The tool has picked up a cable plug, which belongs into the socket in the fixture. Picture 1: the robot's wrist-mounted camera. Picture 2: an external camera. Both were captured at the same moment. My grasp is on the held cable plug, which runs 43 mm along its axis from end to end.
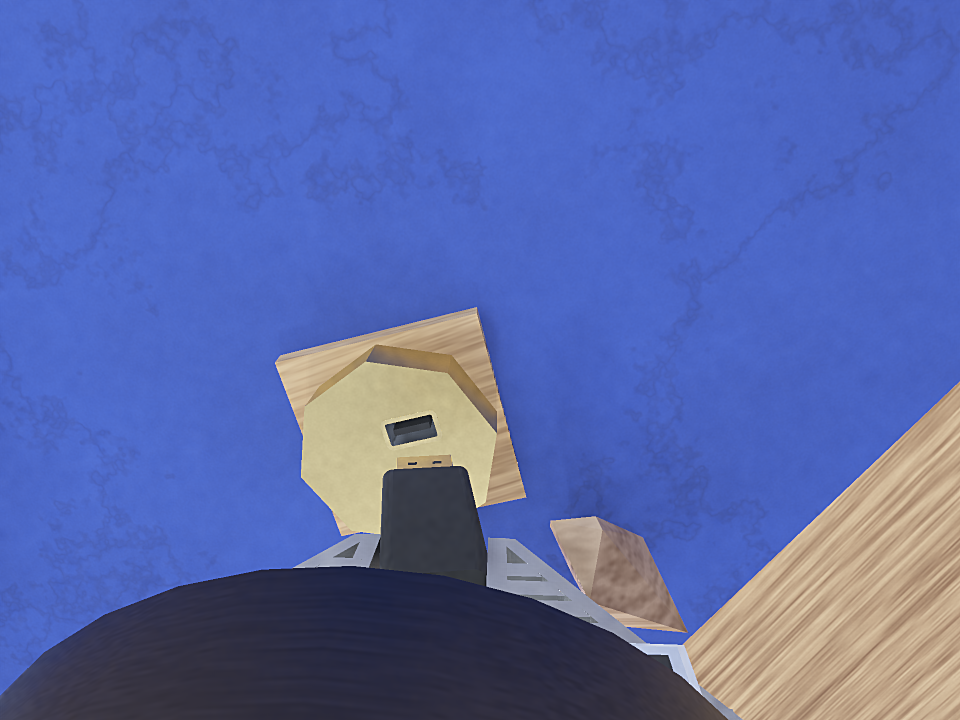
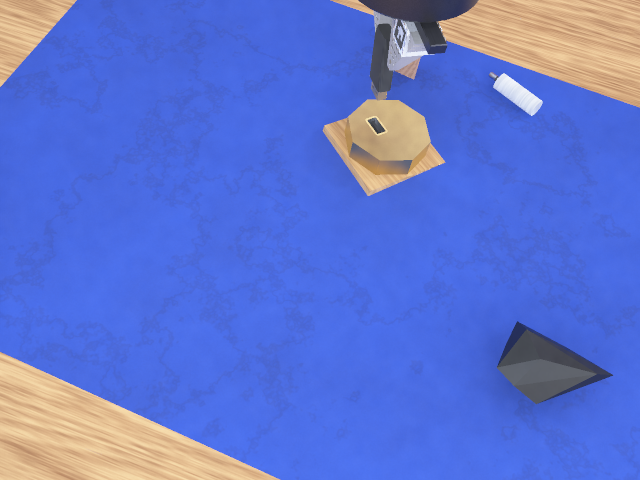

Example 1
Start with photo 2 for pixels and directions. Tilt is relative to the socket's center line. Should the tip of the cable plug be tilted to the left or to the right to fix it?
The tip should be tilted to the left.
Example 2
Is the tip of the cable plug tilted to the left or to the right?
The tip is tilted to the right.
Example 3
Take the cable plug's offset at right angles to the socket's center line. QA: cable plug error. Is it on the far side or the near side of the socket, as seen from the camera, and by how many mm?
Far side, 4.3 mm
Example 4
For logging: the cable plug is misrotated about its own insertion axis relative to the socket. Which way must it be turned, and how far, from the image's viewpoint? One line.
counterclockwise 15 degrees
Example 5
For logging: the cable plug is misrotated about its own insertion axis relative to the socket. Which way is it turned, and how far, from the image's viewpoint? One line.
clockwise 15 degrees
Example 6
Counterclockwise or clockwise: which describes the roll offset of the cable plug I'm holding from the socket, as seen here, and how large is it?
Clockwise, 15°.
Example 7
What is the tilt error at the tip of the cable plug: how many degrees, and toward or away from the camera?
7° toward the camera
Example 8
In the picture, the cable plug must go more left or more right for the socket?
More right
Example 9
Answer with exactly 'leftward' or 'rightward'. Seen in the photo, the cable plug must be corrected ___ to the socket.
rightward
